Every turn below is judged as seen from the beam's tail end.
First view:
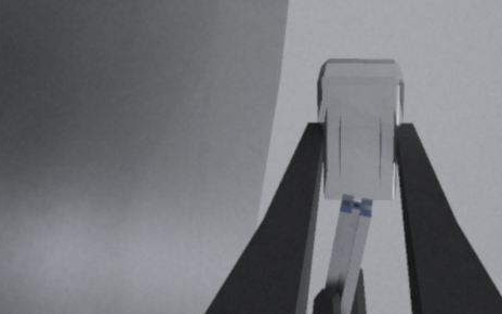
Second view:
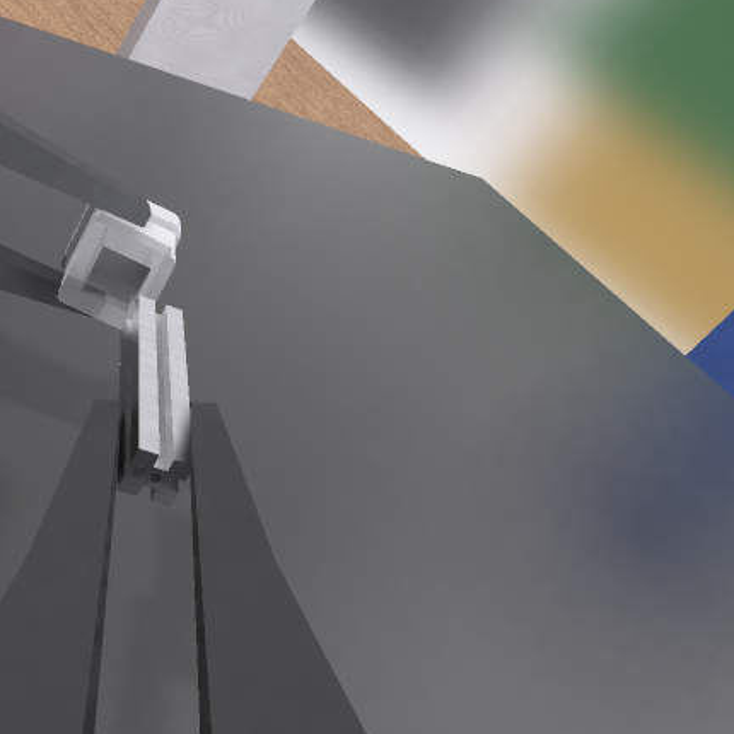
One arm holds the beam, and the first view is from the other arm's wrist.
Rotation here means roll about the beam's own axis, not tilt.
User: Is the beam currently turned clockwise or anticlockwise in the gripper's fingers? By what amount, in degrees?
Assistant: Clockwise, 22 degrees
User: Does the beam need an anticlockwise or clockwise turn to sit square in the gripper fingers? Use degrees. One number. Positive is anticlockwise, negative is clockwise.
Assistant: +22
